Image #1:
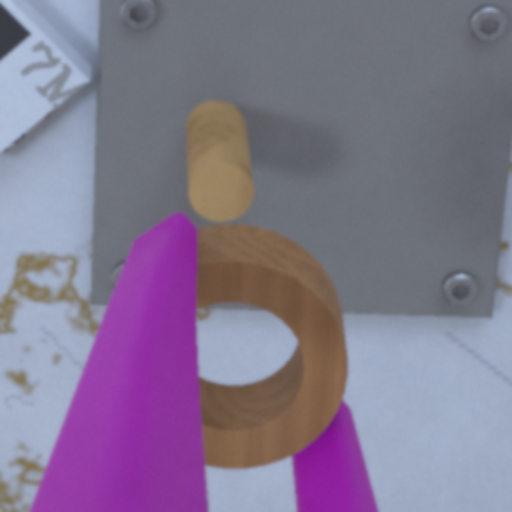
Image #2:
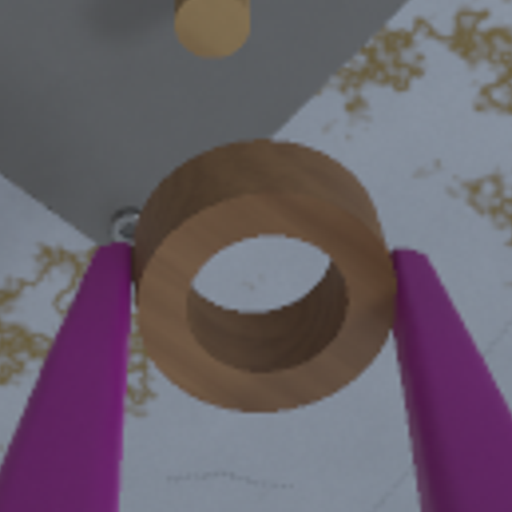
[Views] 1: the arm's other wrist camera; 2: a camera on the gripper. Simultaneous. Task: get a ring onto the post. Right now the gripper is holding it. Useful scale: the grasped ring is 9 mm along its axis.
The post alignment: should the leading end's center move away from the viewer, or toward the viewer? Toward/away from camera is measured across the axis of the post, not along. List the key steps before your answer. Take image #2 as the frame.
Image #2: leading end at (256, 246), post at (212, 24)
Image #1: leading end at (232, 323), post at (221, 192)
Let g be the gap along the axis, d the offset away from image #2's camera, and s the offset to the right in image #2
s ≈ 4.0 mm
In image #2 it looks 20.8 mm out along the axis: 0.47 g + 0.88 d - 0.02 s = 20.8
In image #1 it looks 14.0 mm out along the axis: 0.46 g - 0.5 d - 0.73 s = 14.0
Solving: g = 39.6 mm, d = 2.6 mm
So: toward
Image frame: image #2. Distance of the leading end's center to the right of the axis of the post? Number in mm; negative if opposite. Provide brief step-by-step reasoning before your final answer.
Leading end at (256, 246), post at (212, 24)
Gap along the axis ≈ 39.5 mm
Pushed straight on, it lands at (248, 46)
Its miss has a component of 35.4 px to the right
Scale that way ≈ 8.89 px/mm
Offset = 35.4 / 8.89 = 4.0 mm
So: 4.0
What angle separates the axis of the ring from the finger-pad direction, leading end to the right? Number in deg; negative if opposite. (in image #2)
-5
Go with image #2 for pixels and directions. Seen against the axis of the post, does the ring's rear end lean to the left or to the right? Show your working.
Leading end at (256, 246)
10 mm back along its center line: (268, 310)
If it were straight, that would be at (259, 310)
The difference has a component of 9.4 px to the right
At about 11.18 px/mm, that's 9.4 / 11.18 = 0.8 mm
Its rear end leans asin(0.8 / 10) = 5° that way, so its leading end points to the left
So: right
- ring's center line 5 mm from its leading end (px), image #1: (232, 346)
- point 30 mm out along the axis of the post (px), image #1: (231, 316)
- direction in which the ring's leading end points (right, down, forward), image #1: [0.06, -0.25, 0.97]
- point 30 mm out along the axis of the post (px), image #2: (213, 167)
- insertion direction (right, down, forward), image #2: [0.03, -0.37, 0.93]
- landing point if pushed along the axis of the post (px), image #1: (218, 159)
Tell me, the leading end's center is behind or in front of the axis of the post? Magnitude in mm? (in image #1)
in front, 4.9 mm
